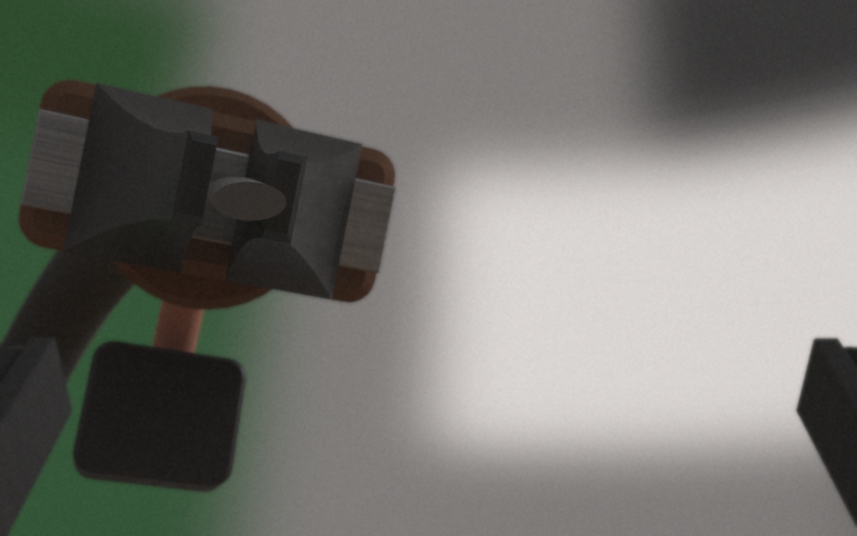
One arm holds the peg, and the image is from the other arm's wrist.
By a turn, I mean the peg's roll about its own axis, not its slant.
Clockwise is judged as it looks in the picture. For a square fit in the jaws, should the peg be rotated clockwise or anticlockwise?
clockwise
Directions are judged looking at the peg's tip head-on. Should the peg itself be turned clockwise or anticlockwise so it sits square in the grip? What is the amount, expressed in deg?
10° clockwise
